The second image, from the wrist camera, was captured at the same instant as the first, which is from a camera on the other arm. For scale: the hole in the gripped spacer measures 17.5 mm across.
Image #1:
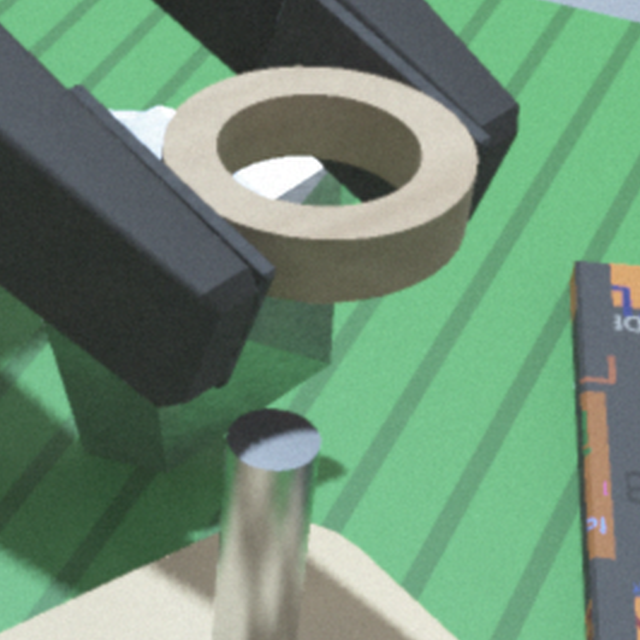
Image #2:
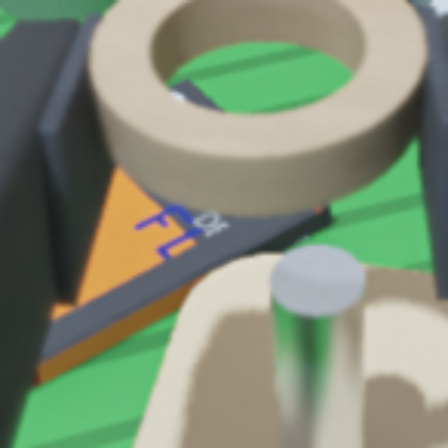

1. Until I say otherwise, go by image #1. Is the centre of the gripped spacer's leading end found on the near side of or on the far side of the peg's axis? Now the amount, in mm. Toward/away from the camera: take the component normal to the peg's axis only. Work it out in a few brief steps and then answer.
Image #1: lower end at (312, 212), peg at (273, 438)
Image #2: lower end at (261, 106), peg at (316, 279)
Let g be the gap along the axis, d the offset away from image #1's camera, and s the offset to the right in image #1
s ≈ 1.4 mm
In image #1 it looks 19.8 mm out along the axis: 0.76 g + 0.65 d = 19.8
In image #2 it looks 14.4 mm out along the axis: 0.69 g - 0.44 d + 0.58 s = 14.4
Solving: g = 22.4 mm, d = 4.3 mm
So: Far side, 4.3 mm
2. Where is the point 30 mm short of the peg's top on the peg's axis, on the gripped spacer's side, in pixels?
(301, 162)
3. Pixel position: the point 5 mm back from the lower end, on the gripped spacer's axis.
(317, 162)
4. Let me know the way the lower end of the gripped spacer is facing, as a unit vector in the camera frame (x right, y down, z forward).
[-0.01, 0.68, 0.73]
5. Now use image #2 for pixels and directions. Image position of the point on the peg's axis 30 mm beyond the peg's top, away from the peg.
(309, 20)
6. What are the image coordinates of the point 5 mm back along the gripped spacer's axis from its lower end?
(258, 59)
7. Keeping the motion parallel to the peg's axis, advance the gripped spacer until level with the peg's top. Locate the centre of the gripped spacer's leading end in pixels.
(271, 292)
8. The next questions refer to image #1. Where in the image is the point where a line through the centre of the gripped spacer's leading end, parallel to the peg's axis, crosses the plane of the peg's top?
(290, 411)
